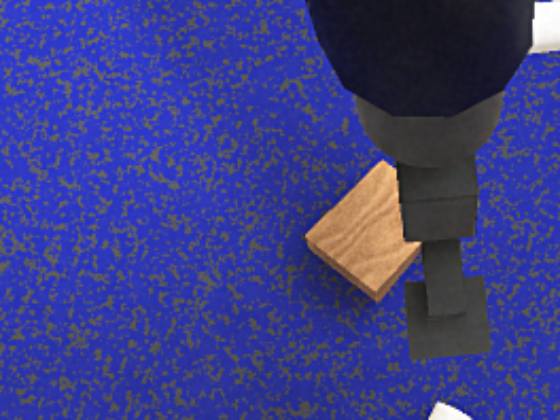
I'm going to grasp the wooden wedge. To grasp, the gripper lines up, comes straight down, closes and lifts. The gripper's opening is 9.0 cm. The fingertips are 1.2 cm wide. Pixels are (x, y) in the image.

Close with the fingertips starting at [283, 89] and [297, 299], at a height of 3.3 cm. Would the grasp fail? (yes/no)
yes
